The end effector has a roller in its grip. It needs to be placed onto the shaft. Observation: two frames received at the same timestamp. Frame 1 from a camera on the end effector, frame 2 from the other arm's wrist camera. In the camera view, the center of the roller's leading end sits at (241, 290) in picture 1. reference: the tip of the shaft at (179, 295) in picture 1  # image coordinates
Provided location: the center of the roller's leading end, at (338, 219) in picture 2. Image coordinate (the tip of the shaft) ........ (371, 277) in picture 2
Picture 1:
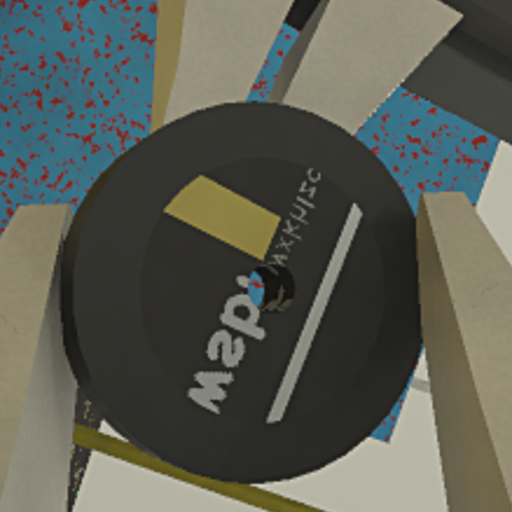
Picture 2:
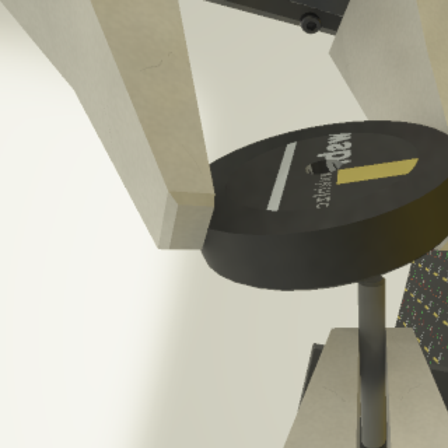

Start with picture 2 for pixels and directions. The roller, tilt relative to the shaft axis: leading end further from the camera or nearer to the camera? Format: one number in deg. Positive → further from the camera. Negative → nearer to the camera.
5
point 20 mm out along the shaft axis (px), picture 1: (197, 291)
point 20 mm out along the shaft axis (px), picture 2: (370, 173)
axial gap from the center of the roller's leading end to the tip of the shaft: 12.7 mm
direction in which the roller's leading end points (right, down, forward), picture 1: [-0.54, 0.11, 0.83]
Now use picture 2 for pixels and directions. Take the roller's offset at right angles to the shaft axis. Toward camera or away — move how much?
2.7 mm away from the camera.
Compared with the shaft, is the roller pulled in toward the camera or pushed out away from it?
Pulled in
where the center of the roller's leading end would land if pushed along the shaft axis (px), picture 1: (226, 293)
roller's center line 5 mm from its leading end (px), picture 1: (257, 289)
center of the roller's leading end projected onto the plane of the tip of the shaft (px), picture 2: (341, 284)
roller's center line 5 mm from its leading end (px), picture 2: (330, 192)
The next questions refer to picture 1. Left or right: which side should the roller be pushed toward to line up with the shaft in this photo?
left
